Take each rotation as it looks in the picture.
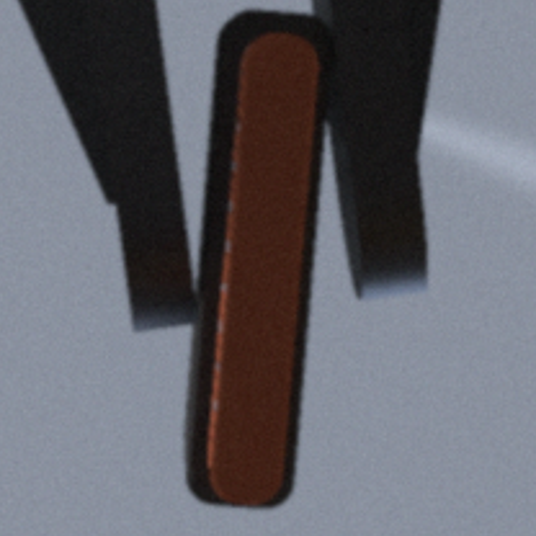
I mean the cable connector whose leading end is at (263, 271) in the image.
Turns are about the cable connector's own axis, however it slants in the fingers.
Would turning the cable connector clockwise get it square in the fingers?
No
